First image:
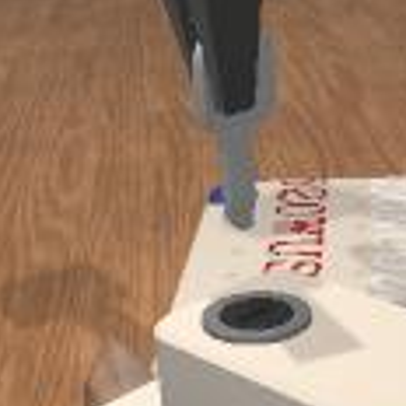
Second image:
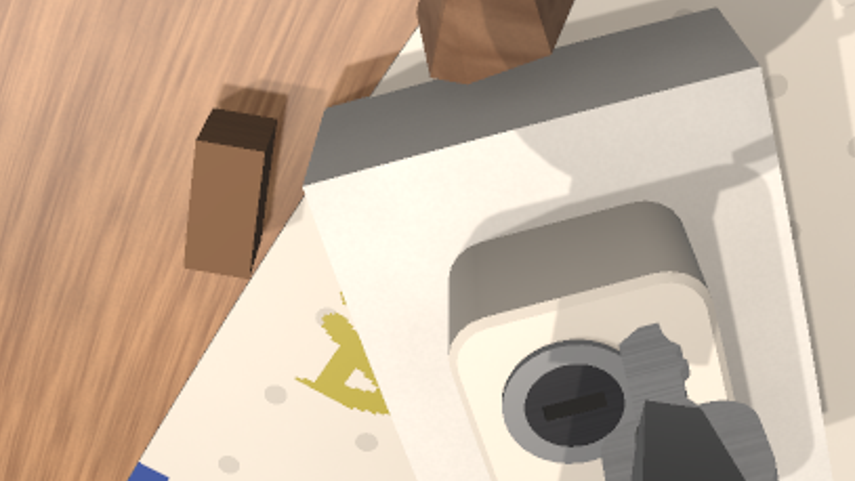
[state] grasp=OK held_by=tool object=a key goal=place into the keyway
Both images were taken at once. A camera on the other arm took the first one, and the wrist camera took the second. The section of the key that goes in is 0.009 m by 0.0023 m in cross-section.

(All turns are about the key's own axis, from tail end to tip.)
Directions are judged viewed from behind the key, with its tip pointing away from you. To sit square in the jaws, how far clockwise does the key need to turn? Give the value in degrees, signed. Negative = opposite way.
22
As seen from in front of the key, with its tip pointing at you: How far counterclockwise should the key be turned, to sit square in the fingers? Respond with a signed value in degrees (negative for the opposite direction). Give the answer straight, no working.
22
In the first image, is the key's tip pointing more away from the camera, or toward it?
away
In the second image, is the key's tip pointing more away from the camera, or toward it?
away
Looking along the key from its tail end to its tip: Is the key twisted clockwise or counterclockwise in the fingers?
counterclockwise
